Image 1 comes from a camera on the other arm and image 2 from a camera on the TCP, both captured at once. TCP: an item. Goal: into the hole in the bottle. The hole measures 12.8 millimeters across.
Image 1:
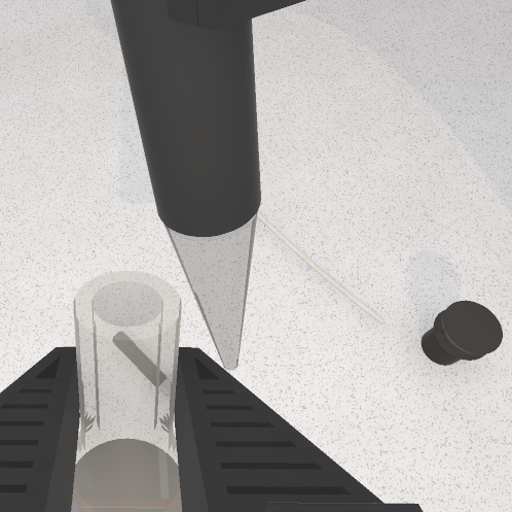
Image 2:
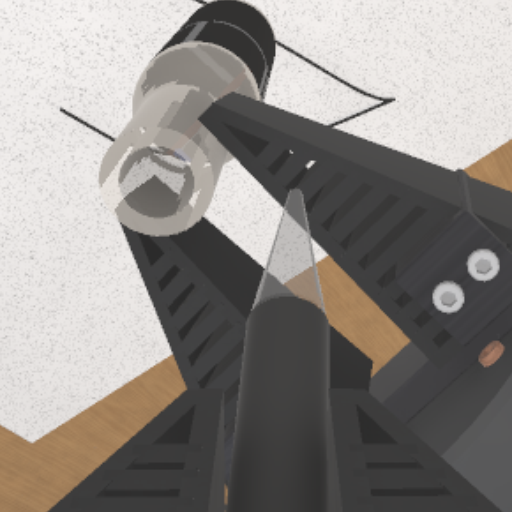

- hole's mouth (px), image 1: x=127, y=302
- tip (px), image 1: x=230, y=364
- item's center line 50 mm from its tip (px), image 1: x=186, y=44
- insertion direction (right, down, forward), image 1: [0.00, 0.85, 0.53]
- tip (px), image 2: x=295, y=193
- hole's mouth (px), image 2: x=156, y=182
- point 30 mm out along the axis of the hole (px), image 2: x=119, y=251
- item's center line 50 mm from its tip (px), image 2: x=281, y=431
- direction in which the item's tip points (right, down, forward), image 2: [0.02, -0.55, 0.83]
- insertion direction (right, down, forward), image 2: [0.02, -0.31, 0.95]
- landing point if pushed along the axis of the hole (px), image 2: x=296, y=187
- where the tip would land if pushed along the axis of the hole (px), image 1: x=228, y=378

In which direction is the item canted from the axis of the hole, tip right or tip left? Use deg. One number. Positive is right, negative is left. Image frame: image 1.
11

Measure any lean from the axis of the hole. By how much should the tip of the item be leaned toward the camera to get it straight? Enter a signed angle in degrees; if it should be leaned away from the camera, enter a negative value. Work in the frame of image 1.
12°

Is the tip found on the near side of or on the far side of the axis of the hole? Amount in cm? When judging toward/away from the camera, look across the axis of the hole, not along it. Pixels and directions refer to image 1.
near side, 1.59 cm

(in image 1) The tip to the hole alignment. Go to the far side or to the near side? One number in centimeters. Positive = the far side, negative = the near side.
1.59
